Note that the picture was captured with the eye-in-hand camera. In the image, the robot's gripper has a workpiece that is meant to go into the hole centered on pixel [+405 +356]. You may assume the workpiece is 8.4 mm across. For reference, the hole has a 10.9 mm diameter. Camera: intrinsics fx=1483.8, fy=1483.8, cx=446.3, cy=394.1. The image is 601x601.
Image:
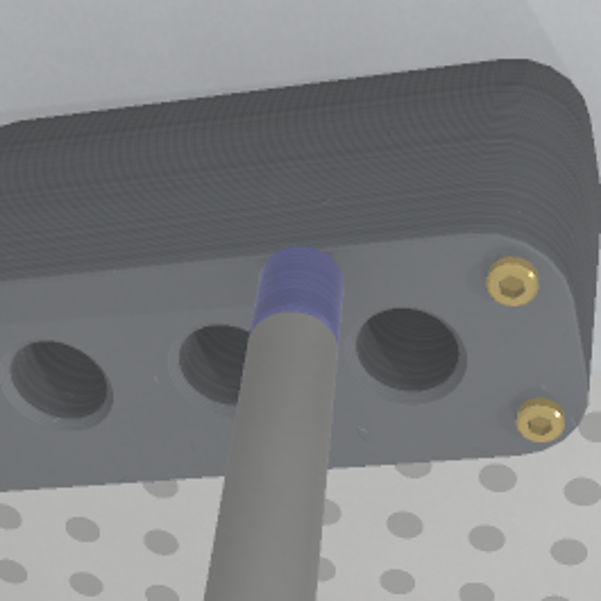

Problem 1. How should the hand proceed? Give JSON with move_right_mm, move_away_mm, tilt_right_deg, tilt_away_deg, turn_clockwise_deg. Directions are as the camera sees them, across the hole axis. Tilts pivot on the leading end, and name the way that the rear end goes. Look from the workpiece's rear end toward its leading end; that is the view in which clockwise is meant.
{"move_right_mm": 12.3, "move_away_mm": 7.4, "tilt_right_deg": -7, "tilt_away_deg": 3, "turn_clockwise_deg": 0}

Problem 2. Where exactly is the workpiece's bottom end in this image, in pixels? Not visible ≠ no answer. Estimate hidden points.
(302, 276)

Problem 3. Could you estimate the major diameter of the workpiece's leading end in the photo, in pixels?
64 px

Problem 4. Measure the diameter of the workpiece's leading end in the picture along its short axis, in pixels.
53 px

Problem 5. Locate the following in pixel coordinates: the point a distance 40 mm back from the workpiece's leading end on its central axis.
(265, 557)

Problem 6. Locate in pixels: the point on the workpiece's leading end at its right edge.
(333, 283)

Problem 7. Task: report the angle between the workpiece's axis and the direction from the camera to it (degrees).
33°

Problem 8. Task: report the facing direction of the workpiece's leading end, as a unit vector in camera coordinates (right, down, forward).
[-0.01, -0.61, 0.79]

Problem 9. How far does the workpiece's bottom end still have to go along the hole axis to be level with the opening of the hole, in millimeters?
1.7 mm

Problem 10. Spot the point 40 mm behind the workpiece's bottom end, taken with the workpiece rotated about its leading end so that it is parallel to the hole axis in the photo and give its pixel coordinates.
(203, 564)

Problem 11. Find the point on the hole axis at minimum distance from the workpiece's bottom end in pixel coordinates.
(403, 366)

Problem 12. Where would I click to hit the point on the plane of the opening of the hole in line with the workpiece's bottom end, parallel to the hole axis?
(305, 267)
